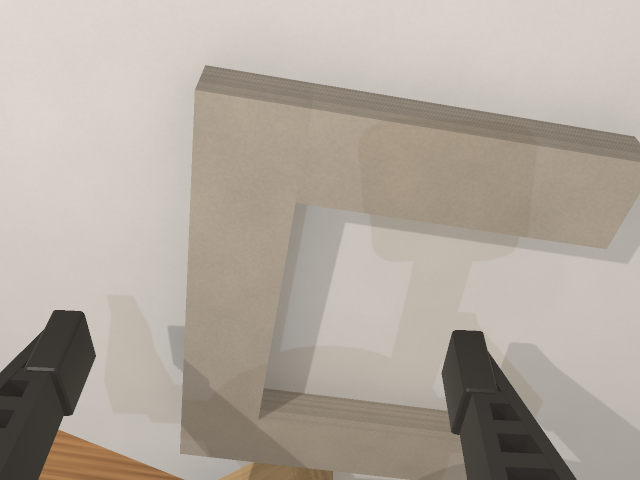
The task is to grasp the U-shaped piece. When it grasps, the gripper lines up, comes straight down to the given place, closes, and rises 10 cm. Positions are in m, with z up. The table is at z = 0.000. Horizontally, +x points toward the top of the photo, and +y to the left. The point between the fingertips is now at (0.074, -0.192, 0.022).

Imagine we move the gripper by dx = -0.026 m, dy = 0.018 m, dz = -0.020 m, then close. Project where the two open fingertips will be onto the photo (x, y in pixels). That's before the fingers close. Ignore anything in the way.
(73, 342) and (369, 357)

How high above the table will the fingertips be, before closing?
0.003 m

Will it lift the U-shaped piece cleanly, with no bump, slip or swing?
Yes
